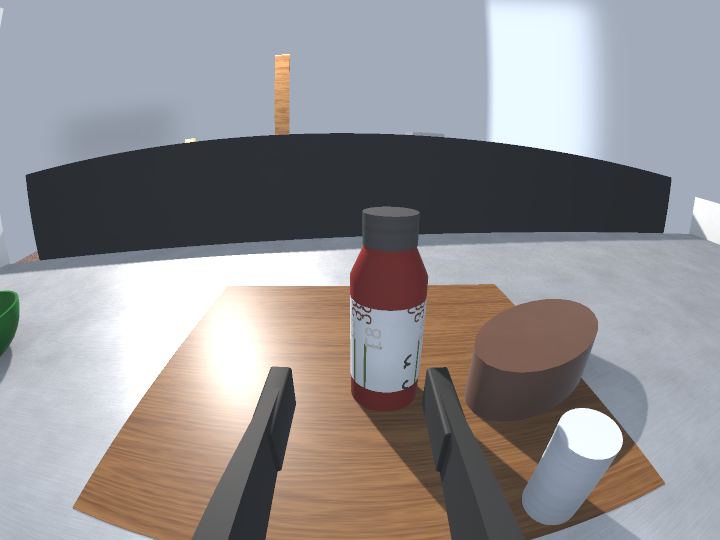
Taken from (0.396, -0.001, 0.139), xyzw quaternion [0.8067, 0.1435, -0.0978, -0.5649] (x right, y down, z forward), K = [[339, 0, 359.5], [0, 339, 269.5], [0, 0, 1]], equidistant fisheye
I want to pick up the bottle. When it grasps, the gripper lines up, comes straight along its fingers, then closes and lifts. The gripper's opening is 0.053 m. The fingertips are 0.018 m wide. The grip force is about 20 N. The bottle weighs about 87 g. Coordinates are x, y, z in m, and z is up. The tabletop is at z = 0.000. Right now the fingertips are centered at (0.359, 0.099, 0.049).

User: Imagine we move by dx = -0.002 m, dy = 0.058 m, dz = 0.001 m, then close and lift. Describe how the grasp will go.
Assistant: It's held firmly, and lifts cleanly.

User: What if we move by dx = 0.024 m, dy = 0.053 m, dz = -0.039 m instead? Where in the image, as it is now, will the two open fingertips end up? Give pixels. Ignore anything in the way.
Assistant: (384, 394) and (473, 390)

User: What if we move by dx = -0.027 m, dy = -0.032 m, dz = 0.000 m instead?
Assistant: (194, 412) and (330, 424)

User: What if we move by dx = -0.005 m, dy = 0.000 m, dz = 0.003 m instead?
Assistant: (283, 378) and (412, 380)

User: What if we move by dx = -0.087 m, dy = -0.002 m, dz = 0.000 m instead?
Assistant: (157, 340) and (245, 347)

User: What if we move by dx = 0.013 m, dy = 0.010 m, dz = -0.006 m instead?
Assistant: (333, 391) and (455, 389)

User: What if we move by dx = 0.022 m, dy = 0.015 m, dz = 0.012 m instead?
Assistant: (357, 354) and (484, 351)

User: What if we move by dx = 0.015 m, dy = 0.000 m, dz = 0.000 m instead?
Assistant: (326, 395) and (458, 393)
